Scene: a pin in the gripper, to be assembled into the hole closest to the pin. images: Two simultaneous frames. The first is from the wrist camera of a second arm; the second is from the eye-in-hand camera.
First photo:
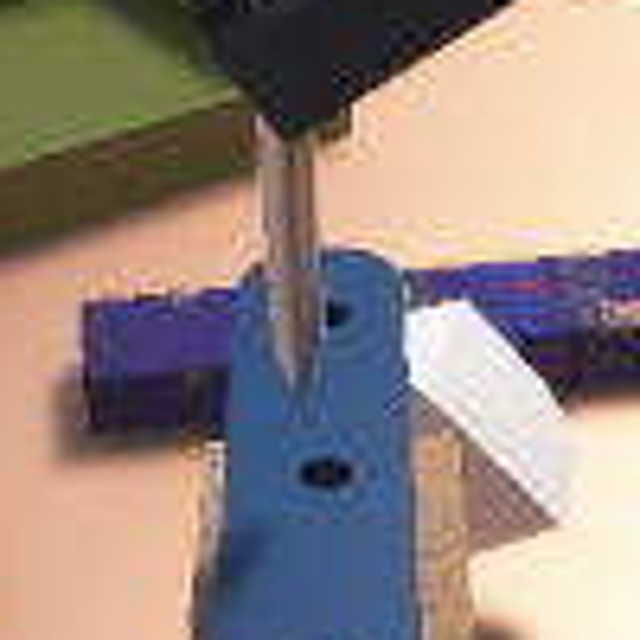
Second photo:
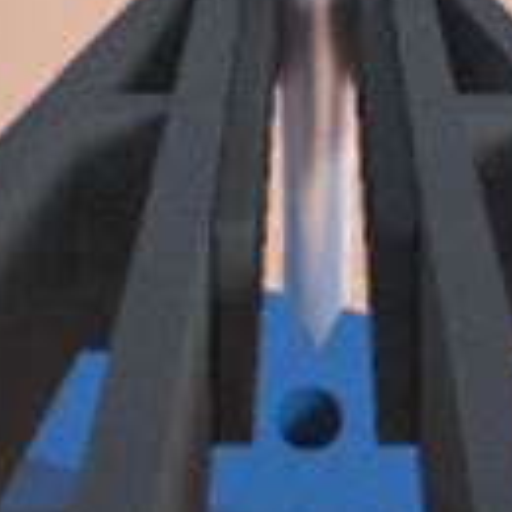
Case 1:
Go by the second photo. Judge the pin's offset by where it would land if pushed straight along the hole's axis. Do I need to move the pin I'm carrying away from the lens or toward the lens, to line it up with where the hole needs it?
I need to move it toward the lens.
